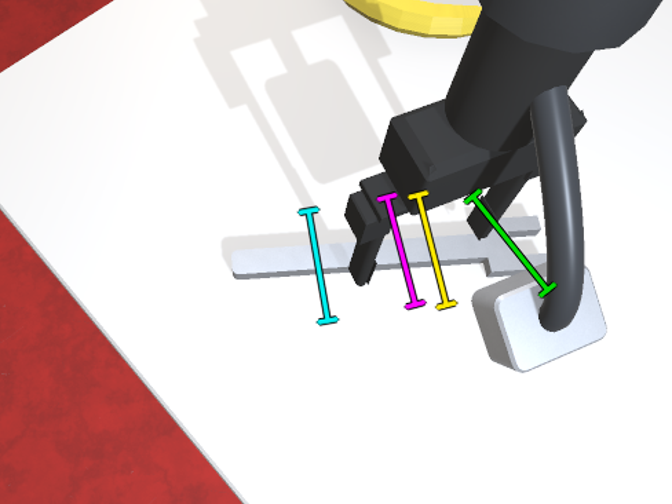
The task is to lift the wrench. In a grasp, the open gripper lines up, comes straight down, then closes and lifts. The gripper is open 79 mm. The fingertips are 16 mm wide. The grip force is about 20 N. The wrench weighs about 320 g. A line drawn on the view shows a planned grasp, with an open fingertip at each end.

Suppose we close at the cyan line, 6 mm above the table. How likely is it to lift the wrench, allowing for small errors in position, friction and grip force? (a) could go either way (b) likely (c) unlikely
b
